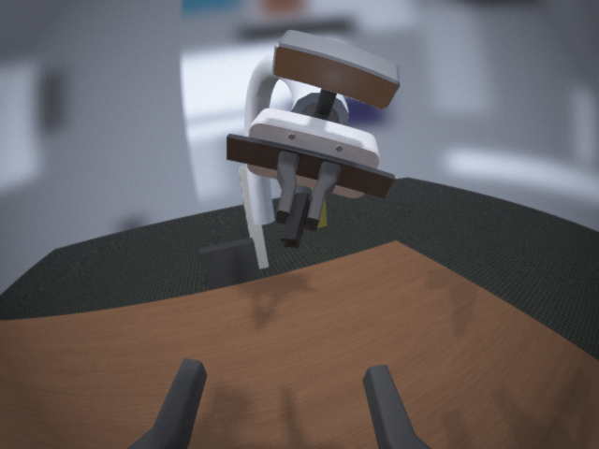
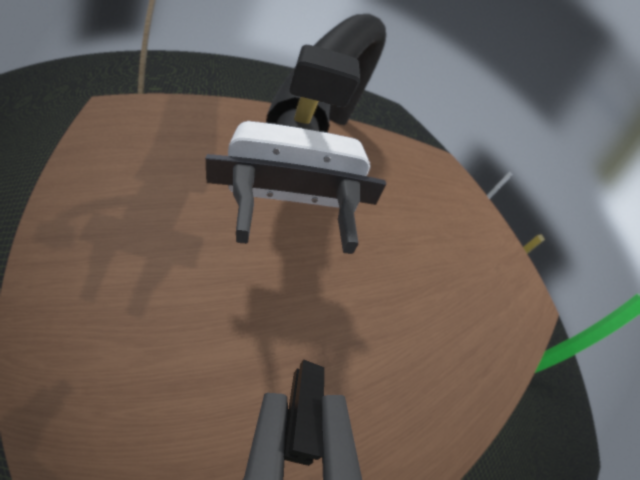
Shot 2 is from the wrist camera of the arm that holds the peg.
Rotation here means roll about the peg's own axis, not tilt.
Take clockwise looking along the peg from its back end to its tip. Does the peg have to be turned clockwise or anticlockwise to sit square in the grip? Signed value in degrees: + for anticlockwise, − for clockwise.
25

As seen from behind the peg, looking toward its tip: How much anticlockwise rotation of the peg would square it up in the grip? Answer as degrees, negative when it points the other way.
25

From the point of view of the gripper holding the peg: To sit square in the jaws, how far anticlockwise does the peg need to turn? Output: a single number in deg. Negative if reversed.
25

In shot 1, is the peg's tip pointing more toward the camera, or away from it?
toward

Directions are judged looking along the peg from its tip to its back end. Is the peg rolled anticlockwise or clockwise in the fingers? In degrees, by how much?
anticlockwise, 25 degrees
